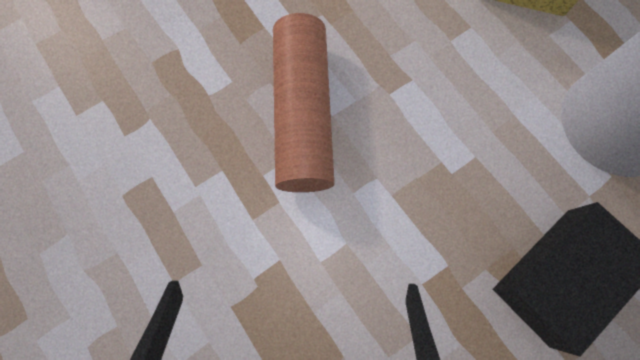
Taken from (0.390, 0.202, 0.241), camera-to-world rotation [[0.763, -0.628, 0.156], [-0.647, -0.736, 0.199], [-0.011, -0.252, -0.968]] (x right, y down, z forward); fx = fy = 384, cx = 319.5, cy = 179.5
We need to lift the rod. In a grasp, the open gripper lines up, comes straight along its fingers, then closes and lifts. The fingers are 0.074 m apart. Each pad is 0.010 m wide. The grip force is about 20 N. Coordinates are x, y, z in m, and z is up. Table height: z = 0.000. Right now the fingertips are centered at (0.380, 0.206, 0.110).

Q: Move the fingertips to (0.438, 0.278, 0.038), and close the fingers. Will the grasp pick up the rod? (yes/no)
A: no

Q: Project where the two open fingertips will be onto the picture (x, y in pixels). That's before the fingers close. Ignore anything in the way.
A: (237, 118) and (366, 119)

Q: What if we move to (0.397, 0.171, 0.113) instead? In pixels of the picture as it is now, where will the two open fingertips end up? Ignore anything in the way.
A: (289, 341) and (529, 344)

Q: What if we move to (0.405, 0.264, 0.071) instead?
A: (183, 152) and (342, 154)

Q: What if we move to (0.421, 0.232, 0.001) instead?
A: (273, 208) and (390, 210)

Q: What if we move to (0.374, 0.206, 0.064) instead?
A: (208, 295) and (375, 297)
